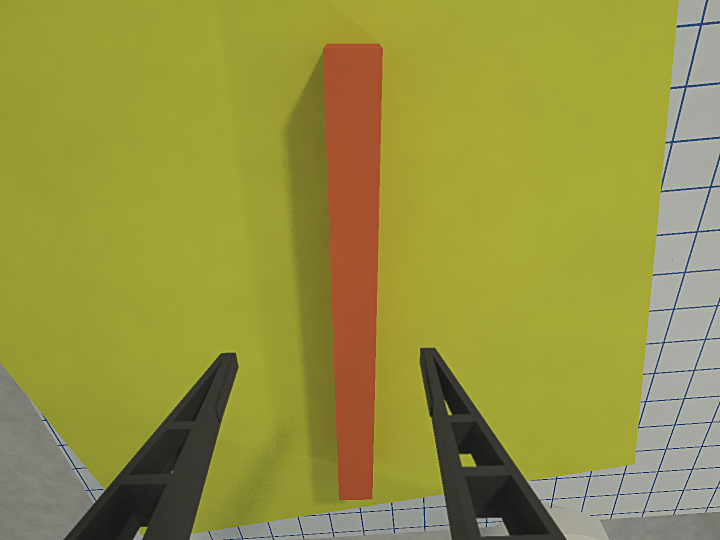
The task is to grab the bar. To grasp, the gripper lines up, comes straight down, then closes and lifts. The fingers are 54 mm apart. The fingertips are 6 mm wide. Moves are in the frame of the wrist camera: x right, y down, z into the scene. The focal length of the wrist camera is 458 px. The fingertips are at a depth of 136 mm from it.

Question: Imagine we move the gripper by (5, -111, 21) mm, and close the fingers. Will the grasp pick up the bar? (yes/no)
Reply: no
